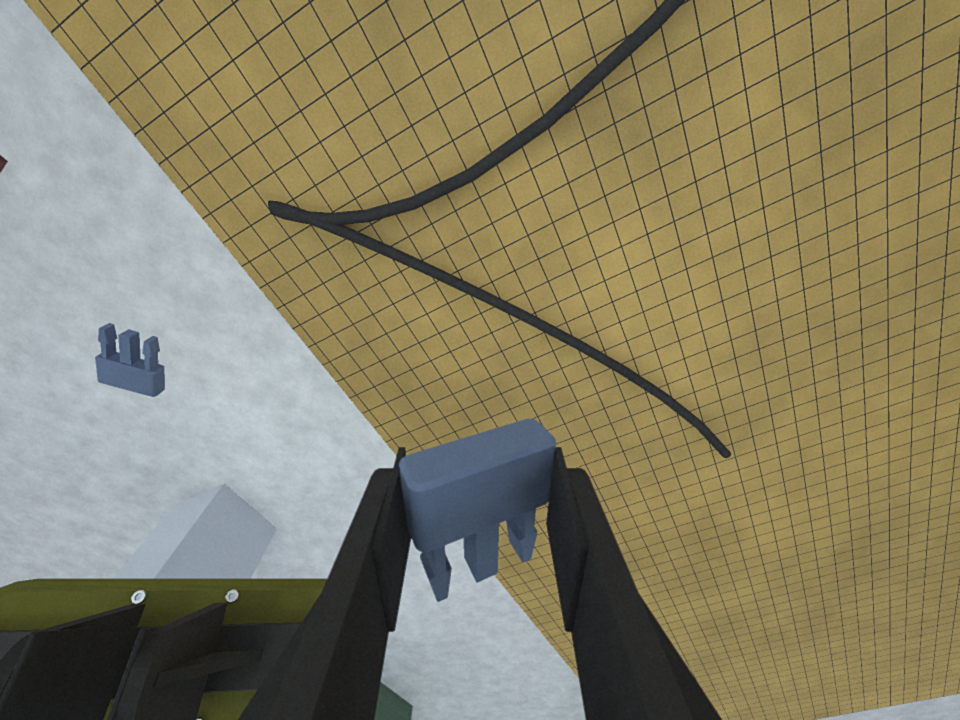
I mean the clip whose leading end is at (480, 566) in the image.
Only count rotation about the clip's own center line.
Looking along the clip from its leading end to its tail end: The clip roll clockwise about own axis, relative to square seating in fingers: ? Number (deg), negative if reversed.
26
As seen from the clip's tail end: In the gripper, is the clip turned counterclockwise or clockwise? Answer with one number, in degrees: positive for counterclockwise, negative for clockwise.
26
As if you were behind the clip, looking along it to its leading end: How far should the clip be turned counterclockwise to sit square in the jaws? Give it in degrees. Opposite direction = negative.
-26
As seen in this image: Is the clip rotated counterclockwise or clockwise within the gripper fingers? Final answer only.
Counterclockwise
